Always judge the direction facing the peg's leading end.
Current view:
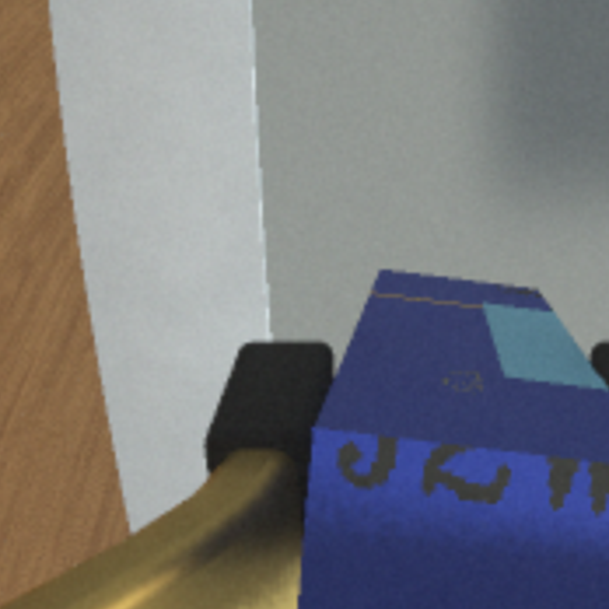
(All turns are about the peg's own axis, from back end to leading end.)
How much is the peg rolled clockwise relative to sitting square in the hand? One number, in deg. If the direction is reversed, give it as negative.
-8
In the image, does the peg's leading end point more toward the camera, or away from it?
Away
